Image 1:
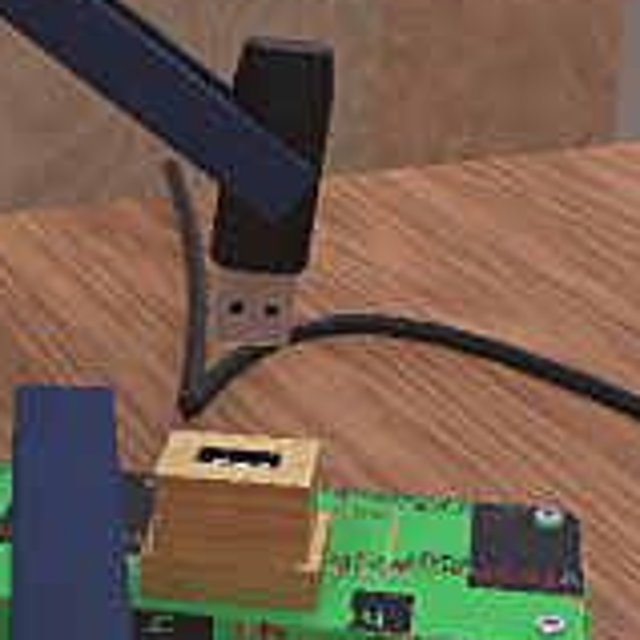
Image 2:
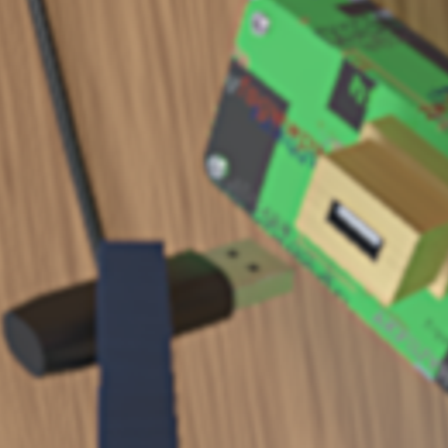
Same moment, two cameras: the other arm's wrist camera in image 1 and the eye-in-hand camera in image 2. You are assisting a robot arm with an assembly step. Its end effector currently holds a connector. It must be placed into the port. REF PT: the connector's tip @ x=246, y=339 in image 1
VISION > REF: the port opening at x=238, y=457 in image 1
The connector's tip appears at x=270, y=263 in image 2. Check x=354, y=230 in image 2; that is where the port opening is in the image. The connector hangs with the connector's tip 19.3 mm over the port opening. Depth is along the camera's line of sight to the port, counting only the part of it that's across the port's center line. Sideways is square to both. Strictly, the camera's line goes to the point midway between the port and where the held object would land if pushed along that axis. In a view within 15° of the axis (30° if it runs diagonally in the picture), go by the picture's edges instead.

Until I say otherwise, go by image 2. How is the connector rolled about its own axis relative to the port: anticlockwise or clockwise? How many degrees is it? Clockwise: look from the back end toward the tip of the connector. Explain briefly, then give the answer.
Across its tip, its midline runs from x=269, y=276 to x=271, y=251
Matched to the port, that would run from x=267, y=274 to x=273, y=253
So it's rolled about 15° anticlockwise
So: Anticlockwise, 15°
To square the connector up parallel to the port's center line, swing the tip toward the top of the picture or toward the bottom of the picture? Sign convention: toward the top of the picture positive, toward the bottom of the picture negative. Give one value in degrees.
3
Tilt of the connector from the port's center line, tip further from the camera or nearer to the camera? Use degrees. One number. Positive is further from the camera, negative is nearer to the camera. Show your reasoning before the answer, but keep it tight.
Tip at x=270, y=263
30 mm back along its center line: x=111, y=315
If it were straight, that would be at x=125, y=322
The difference has a component of 11.4 px further from the camera
At about 3.73 px/mm, that's 11.4 / 3.73 = 3.1 mm
Its back end leans asin(3.1 / 30) = 6° that way, so its tip points nearer to the camera
So: -6
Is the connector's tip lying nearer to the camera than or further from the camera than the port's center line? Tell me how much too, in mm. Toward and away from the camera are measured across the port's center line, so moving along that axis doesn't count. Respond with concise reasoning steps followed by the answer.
Image 2: tip at x=270, y=263, port at x=354, y=230
Image 1: tip at x=246, y=339, port at x=238, y=457
Let g be the gap along the axis, d the offset away from image 2's camera, and s the offset downward in image 2
s ≈ -0.2 mm
In image 2 it looks 14.4 mm out along the axis: 0.72 g + 0.7 d = 14.4
In image 1 it looks 0.7 mm across the axis (right is positive): 0.69 d - 0.73 s = 0.7
Solving: g = 19.2 mm, d = 0.8 mm
So: Further, 0.8 mm
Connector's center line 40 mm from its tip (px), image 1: x=284, y=80
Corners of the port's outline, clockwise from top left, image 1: x=201, y=447, x=280, y=453, x=277, y=467, x=196, y=460
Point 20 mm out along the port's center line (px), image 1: x=241, y=336
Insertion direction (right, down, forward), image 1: [-0.01, 0.94, 0.34]
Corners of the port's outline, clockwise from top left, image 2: x=333, y=198, x=384, y=241, x=375, y=263, x=325, y=220
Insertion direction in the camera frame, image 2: [0.74, -0.21, 0.64]
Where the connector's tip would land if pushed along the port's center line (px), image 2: x=350, y=230
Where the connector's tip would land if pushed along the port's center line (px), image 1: x=243, y=456
